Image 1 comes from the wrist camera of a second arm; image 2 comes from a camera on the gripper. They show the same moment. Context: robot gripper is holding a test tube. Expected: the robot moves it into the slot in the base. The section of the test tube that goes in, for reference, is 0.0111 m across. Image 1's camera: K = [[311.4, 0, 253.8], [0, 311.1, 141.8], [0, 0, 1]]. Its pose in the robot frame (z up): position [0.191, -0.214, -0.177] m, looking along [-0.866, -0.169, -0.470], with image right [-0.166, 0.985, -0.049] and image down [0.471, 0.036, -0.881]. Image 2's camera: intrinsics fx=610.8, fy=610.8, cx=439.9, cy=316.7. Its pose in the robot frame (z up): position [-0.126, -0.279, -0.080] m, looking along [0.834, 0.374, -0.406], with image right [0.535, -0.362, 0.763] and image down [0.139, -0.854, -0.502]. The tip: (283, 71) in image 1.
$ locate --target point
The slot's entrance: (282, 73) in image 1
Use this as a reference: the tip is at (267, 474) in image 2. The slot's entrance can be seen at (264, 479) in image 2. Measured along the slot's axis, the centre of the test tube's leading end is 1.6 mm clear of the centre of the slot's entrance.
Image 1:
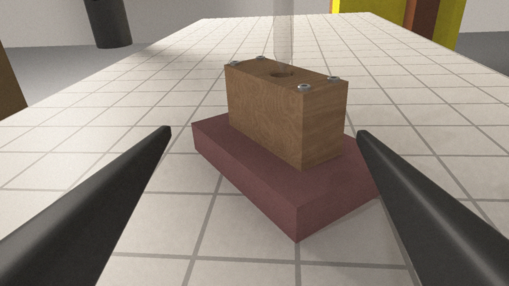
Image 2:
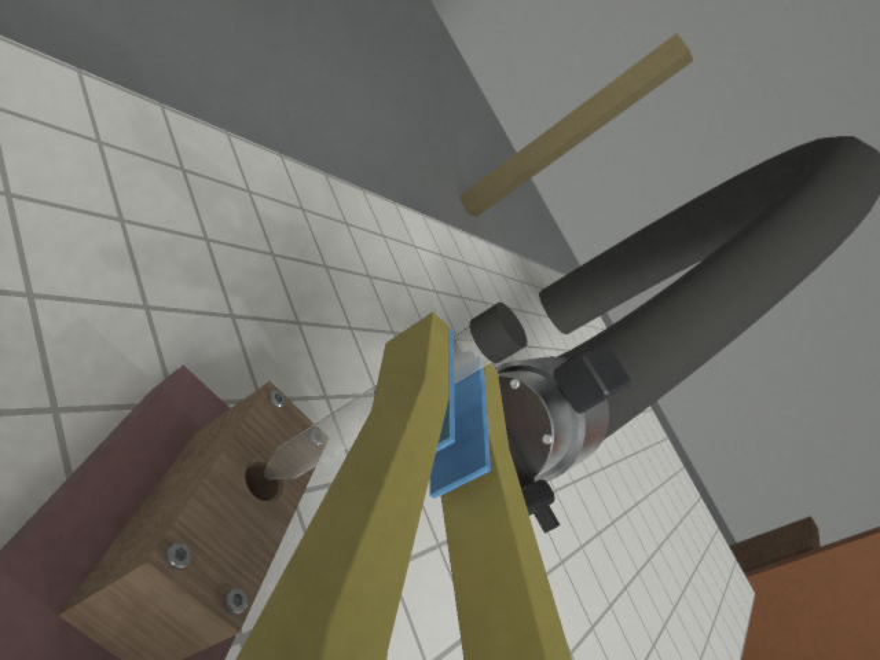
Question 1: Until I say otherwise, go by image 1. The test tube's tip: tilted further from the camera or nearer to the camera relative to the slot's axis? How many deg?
0°

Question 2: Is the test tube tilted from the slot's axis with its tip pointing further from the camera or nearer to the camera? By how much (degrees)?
0°
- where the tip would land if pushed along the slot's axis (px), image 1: (283, 73)
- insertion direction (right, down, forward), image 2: [-0.76, 0.50, 0.41]

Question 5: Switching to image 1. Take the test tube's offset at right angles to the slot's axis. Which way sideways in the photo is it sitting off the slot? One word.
right
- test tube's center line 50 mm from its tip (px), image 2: (381, 404)
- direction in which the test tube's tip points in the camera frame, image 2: [-0.76, 0.50, 0.41]
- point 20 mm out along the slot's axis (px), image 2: (306, 453)
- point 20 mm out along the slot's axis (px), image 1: (281, 38)
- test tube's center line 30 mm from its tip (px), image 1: (283, 15)
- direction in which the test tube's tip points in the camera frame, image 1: [0.05, 0.88, 0.47]
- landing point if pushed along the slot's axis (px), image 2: (264, 476)

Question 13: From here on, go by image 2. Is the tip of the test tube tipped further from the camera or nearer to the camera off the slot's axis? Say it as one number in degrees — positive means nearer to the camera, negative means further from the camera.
0
